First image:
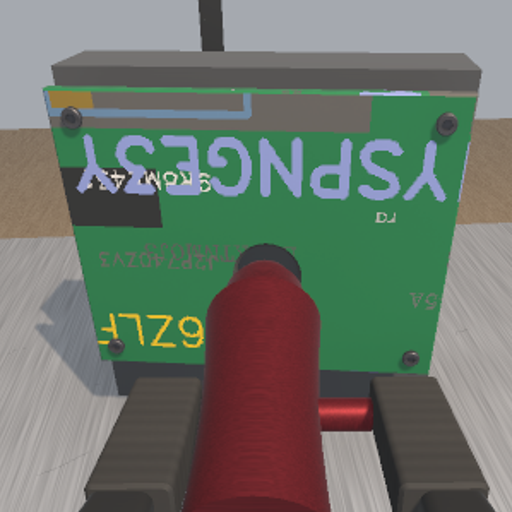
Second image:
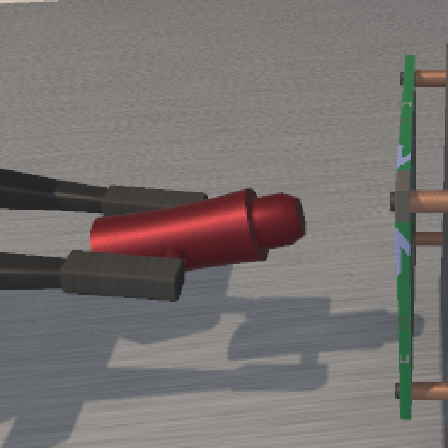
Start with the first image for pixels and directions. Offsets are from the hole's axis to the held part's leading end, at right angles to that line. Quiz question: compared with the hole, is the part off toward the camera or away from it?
Toward it
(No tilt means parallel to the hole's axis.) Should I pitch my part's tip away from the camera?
Yes.
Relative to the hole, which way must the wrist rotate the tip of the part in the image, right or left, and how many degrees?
Right, 6 degrees
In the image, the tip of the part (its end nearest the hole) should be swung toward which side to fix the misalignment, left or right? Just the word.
right
